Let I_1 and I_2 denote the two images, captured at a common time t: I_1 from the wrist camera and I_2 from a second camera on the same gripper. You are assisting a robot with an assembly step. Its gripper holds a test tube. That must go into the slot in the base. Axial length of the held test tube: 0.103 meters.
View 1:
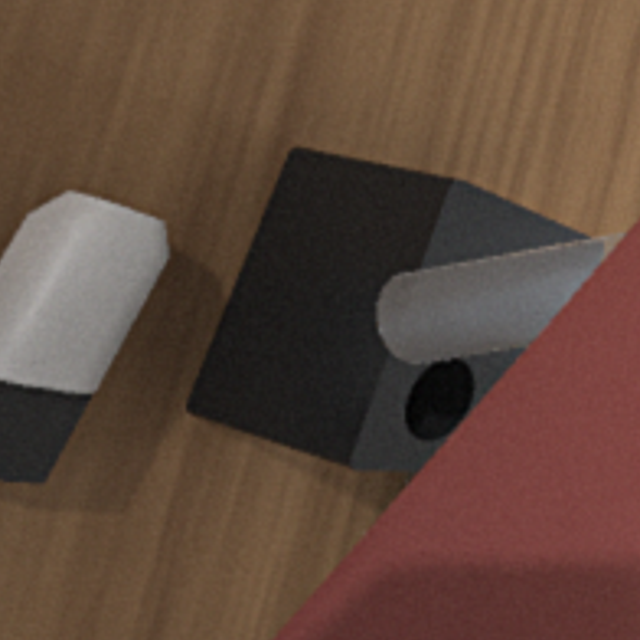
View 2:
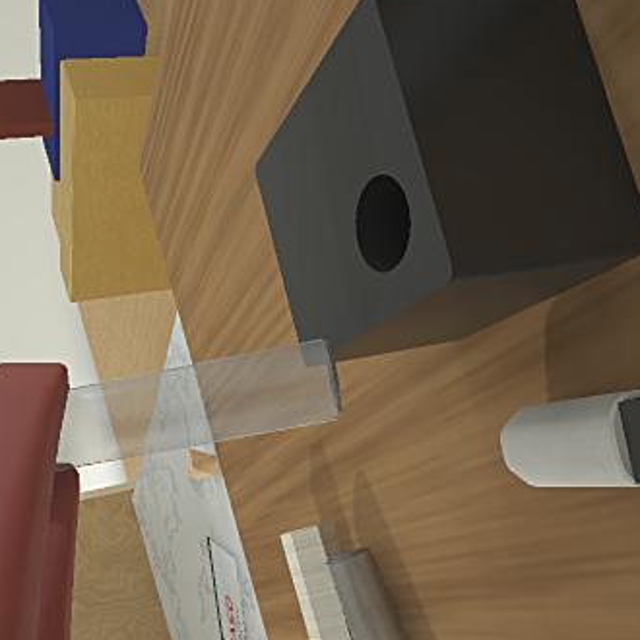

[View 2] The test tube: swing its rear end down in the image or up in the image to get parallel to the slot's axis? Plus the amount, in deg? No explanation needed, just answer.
3° up
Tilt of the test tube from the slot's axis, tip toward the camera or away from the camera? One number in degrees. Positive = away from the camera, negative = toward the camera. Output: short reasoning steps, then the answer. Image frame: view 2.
If it were straight, the test tube would be seen about 61° from end-on
It's seen about 83° from end-on
Its rear end leans 83 - 61 = 22° away from the camera, so its tip points toward the camera
Answer: -22
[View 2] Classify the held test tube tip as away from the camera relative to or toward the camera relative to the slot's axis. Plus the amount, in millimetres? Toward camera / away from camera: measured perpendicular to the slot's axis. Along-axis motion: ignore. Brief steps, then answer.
View 2: tip at (333, 378), slot at (381, 224)
View 1: tip at (408, 319), slot at (441, 399)
Let g be the gap along the axis, d the offset away from view 2's camera, and s the offset downward in view 2
s ≈ 30.6 mm
In view 2 it looks 11.3 mm out along the axis: 0.83 g + 0.55 d - 0.07 s = 11.3
In view 1 it looks -12.7 mm across the axis (down is positive): -0.99 d - 0.13 s = -12.7
Solving: g = 10.4 mm, d = 8.8 mm
Answer: 8.8 mm away
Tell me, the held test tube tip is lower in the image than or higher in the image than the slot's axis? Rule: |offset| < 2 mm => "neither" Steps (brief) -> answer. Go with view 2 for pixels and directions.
Tip at (333, 378), slot at (381, 224)
Gap along the axis ≈ 10.3 mm
Pushed straight in, it lands at (374, 371)
Its miss has a component of 143.4 px down in the image
Scale that way ≈ 4.69 px/mm
Offset = 143.4 / 4.69 = 30.6 mm
Answer: lower
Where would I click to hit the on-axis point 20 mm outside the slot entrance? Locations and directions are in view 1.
(511, 420)
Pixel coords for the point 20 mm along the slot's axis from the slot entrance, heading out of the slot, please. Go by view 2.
(293, 235)
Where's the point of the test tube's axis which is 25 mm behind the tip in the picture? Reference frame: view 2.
(222, 399)
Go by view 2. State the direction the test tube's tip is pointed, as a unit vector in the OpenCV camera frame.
[0.98, -0.18, -0.11]
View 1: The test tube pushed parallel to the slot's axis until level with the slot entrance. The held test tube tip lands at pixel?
(368, 308)
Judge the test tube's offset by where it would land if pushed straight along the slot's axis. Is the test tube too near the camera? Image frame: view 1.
Yes
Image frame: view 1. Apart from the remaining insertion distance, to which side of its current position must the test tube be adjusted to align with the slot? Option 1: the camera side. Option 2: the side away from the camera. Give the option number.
2
